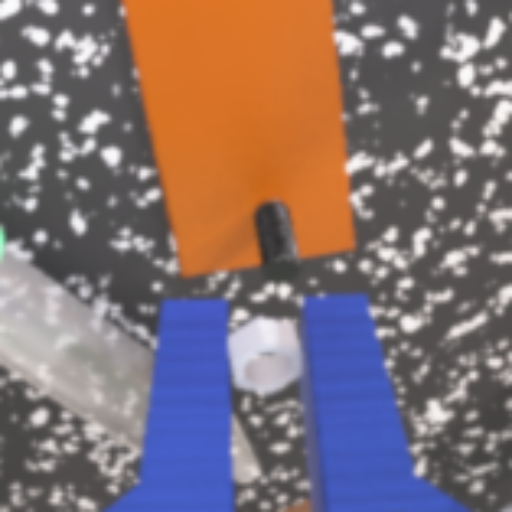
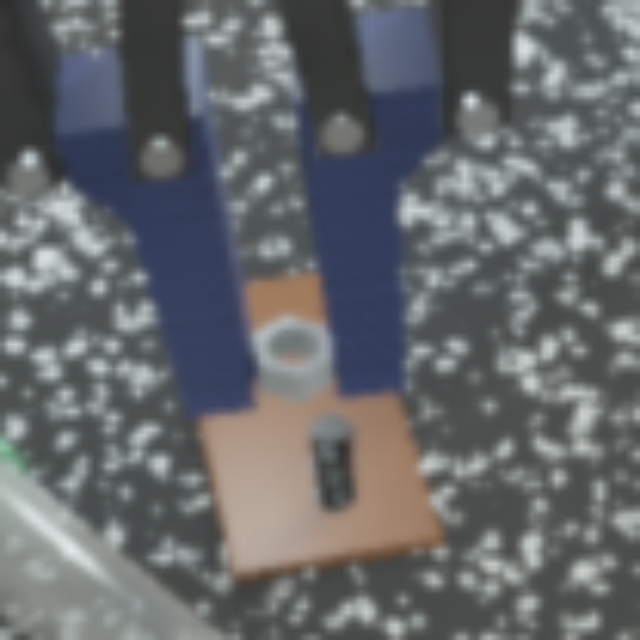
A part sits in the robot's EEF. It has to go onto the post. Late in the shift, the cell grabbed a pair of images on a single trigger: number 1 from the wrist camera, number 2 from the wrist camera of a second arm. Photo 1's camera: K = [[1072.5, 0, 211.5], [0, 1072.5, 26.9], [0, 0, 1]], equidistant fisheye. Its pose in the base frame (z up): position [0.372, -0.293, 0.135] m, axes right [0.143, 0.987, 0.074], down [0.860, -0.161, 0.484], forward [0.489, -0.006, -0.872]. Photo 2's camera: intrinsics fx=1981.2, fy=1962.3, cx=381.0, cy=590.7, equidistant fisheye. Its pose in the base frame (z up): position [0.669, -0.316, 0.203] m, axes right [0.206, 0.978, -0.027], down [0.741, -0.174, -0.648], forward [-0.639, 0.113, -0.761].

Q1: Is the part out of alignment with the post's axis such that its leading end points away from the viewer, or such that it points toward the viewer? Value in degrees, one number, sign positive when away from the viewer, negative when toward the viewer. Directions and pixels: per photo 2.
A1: 1.6
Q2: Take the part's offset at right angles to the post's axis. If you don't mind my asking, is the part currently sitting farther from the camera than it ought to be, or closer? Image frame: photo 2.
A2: closer
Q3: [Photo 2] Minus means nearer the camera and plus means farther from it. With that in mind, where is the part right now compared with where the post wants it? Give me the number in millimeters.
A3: -2 mm
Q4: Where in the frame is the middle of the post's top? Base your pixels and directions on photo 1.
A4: [282, 271]
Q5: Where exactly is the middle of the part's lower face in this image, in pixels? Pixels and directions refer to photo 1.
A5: [261, 341]
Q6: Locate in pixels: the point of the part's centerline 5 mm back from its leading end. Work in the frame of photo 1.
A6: [267, 367]
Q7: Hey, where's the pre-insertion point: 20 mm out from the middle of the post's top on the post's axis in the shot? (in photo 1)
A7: [300, 368]
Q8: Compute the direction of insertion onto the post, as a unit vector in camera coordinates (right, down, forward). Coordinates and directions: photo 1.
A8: [-0.07, -0.48, 0.87]
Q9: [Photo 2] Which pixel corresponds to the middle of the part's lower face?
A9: [292, 374]
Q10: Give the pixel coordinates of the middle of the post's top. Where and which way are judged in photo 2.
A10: [330, 426]
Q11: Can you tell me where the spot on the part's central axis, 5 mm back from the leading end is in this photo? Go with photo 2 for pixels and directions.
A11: [293, 346]
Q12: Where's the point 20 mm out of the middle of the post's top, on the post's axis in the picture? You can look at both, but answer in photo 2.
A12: [323, 315]
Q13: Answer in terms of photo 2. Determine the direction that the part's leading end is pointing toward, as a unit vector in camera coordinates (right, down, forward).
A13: [-0.04, 0.63, 0.77]
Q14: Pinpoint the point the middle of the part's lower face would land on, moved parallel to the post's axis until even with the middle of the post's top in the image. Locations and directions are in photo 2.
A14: [298, 440]
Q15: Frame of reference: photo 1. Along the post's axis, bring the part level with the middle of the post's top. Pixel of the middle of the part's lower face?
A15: [252, 284]
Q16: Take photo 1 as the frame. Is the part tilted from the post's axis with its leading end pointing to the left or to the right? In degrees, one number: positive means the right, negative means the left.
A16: -3.6
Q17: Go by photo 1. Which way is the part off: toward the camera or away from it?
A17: Away from the camera, 2 mm.
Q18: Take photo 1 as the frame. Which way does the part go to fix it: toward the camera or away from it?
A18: Toward the camera, 2 mm.
